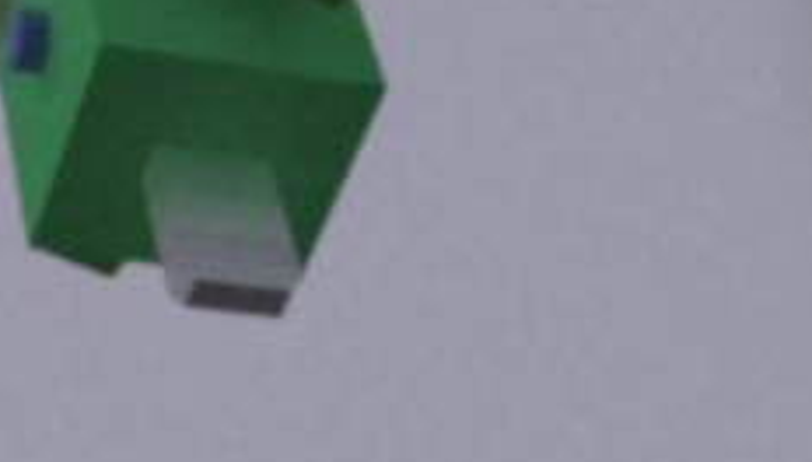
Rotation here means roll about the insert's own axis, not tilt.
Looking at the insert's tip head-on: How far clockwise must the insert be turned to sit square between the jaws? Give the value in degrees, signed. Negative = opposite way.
17
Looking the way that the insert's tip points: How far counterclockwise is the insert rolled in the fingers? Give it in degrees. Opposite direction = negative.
-17
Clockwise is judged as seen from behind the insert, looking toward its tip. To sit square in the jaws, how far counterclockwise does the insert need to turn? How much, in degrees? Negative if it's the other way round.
17
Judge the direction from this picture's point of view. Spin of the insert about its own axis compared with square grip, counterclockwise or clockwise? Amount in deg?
counterclockwise, 17°
